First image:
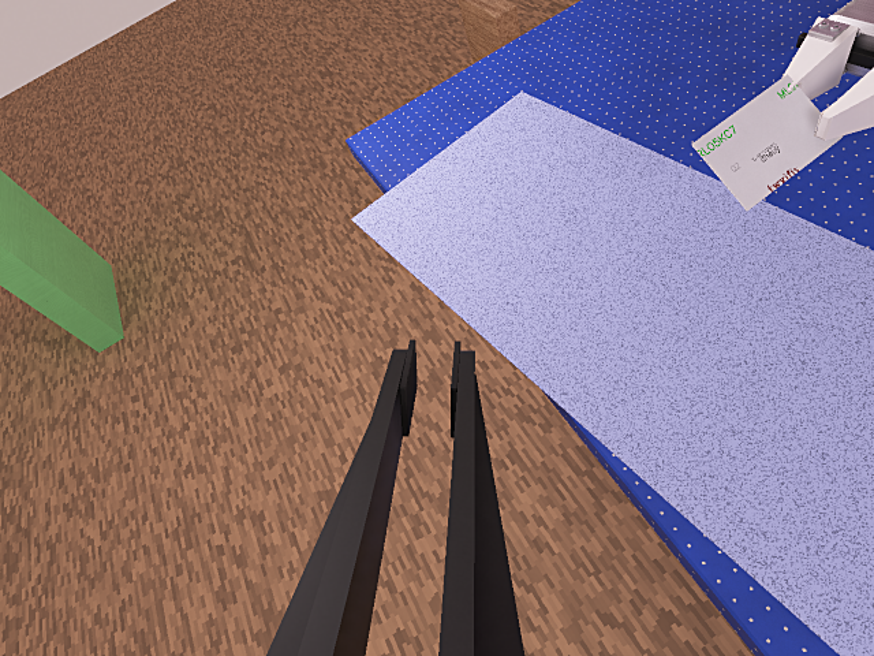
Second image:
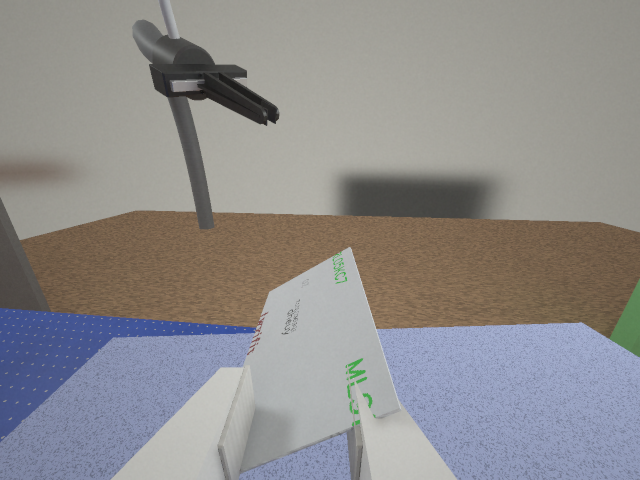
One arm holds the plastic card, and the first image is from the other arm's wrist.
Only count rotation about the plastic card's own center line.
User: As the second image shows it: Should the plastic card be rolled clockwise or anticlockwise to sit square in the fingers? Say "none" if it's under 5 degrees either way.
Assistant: clockwise

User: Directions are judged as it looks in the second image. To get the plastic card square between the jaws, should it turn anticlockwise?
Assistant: no

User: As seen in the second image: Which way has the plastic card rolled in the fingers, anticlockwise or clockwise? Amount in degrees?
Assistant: 31.9 degrees anticlockwise
